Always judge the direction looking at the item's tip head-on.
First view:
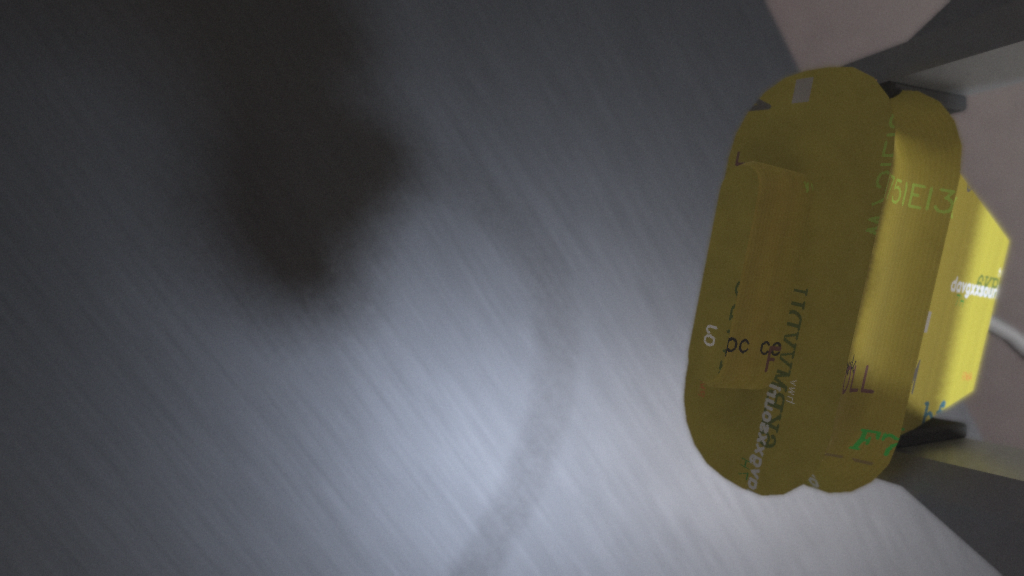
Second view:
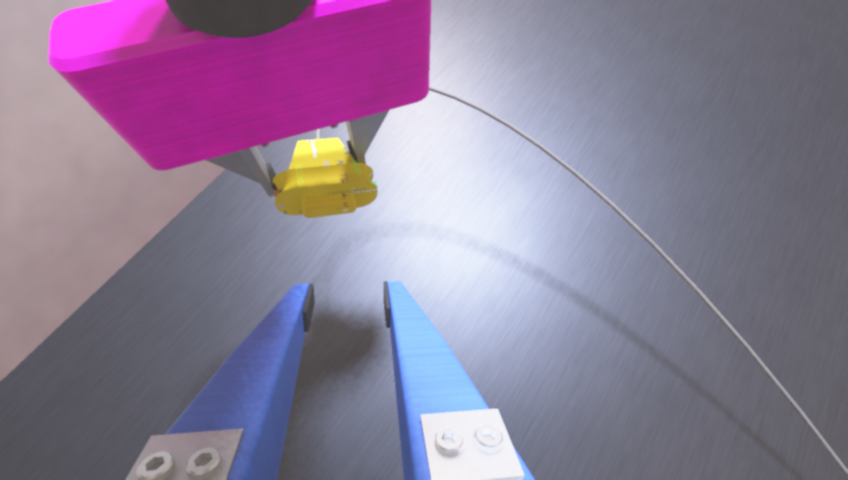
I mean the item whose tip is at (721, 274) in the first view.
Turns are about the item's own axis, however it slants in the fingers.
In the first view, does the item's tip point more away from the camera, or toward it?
toward
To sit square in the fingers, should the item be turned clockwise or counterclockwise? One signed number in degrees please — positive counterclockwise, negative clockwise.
9.3
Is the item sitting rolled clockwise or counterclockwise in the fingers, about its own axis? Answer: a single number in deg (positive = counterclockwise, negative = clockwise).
-9.3
